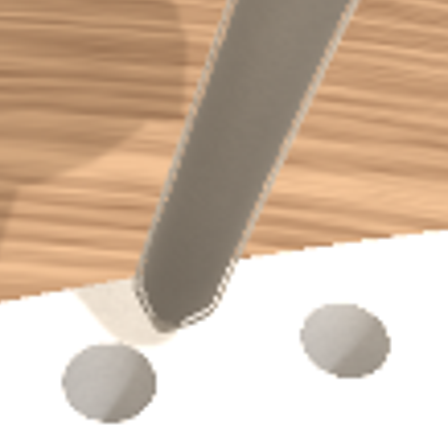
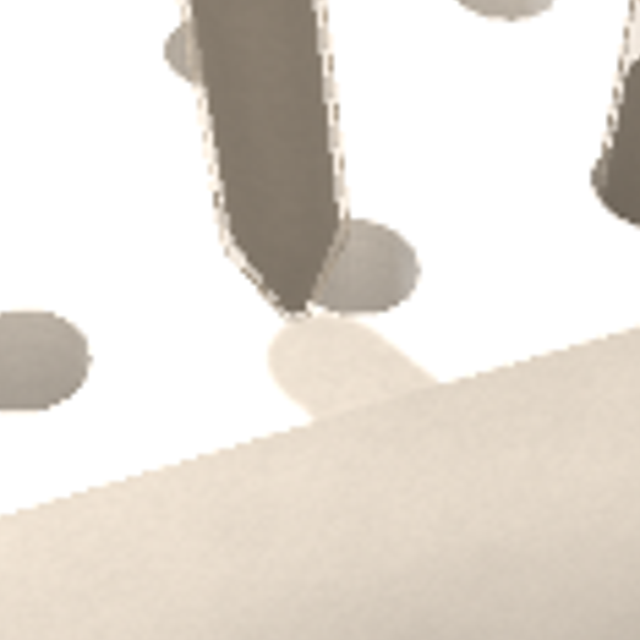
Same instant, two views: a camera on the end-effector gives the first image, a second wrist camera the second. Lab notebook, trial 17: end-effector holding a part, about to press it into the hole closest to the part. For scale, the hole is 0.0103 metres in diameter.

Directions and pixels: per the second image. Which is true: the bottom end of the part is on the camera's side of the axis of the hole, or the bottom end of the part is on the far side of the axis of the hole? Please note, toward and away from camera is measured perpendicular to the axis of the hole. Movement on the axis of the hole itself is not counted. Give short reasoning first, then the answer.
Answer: The second image: tip at [295, 311], hole at [354, 265]
The first image: tip at [163, 324], hole at [109, 382]
Let g be the gap along the axis, d the offset away from the second image's camera, and s the offset to the right in the second image
s ≈ -4.3 mm
In the second image it looks -3.8 mm out along the axis: 0.68 g + 0.73 d + 0.02 s = -3.8
In the first image it looks 6.8 mm out along the axis: 0.51 g - 0.85 d + 0.15 s = 6.8
Solving: g = 2.4 mm, d = -7.3 mm
Answer: Camera's side
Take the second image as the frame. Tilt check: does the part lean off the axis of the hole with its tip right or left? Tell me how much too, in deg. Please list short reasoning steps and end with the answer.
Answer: Tip at [295, 311]
20 mm back along its center line: [267, 107]
If it were straight, that would be at [304, 116]
The difference has a component of 36.9 px left
At about 14.89 px/mm, that's 36.9 / 14.89 = 2.5 mm
Its rear end leans asin(2.5 / 20) = 7° that way, so its tip points right
Answer: Right, 7 deg
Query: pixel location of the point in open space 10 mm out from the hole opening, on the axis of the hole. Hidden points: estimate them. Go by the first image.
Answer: [112, 333]
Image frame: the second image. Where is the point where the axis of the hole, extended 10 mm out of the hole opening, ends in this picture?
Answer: [361, 174]
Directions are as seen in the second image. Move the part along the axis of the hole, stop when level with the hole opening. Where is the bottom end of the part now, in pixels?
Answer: [293, 331]
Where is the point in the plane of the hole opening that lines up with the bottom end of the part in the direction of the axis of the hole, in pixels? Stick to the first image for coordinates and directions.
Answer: [162, 335]
